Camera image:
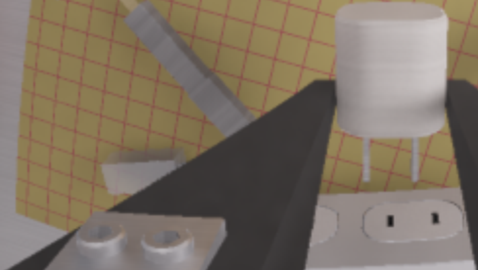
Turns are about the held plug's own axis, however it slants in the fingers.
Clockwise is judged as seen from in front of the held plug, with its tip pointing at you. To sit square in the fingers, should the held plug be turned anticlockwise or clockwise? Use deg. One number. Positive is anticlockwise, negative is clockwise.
+2
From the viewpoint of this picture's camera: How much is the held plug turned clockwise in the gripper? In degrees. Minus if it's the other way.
-2
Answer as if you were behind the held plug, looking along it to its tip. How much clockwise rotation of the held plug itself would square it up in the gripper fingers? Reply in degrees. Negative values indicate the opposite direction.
+2
